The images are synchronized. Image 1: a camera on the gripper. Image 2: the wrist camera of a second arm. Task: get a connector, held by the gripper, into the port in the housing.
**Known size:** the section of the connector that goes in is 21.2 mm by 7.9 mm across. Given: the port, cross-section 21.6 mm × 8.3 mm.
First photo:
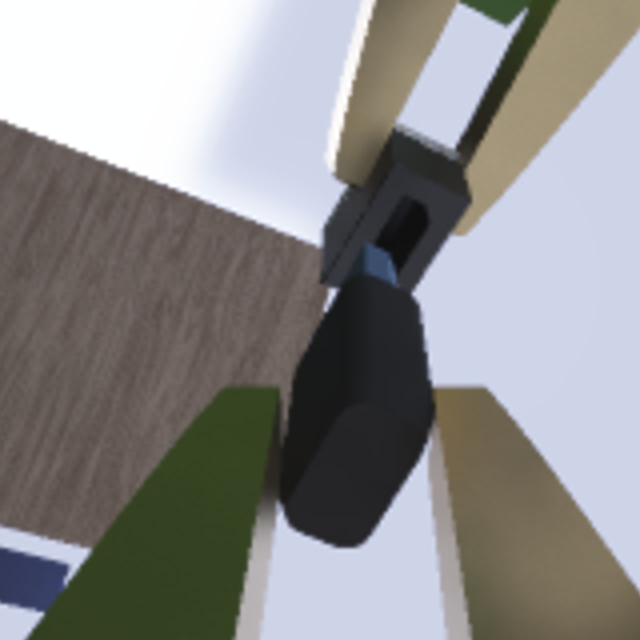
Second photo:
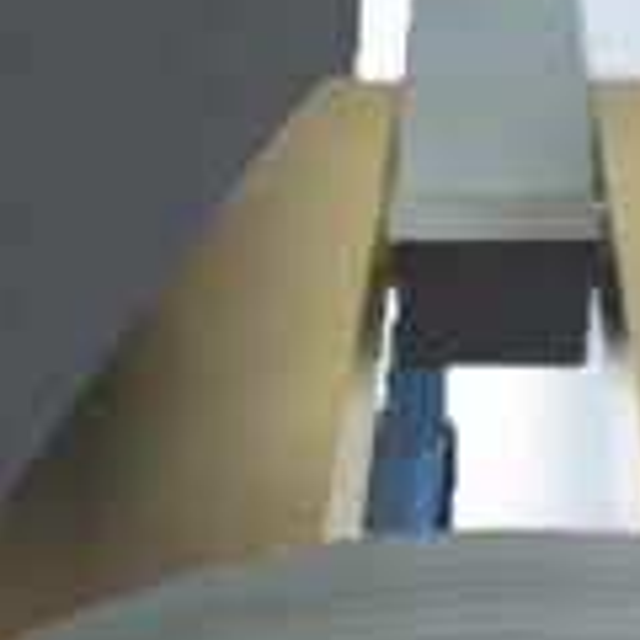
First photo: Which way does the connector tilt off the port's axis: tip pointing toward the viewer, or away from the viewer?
away

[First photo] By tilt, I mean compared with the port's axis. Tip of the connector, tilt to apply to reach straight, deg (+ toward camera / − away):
10°

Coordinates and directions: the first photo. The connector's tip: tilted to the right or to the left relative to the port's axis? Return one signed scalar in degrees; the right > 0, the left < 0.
1

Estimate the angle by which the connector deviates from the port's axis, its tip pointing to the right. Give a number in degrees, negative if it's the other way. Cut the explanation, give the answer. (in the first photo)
1

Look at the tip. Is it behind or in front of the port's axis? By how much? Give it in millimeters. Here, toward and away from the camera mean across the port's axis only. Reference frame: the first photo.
5 mm in front

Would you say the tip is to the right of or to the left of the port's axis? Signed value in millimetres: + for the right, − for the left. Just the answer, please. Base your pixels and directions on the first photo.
-8

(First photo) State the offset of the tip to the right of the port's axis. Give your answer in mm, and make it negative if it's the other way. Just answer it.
-8
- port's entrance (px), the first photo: (395, 243)
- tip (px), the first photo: (357, 299)
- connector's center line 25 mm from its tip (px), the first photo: (356, 364)
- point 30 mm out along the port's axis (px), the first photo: (405, 326)
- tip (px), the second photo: (416, 384)
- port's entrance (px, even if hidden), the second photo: (495, 243)
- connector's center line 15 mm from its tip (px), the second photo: (406, 466)
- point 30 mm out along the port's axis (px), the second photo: (493, 401)
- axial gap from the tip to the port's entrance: 27 mm
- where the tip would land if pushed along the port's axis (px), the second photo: (408, 239)
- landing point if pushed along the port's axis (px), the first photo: (354, 227)
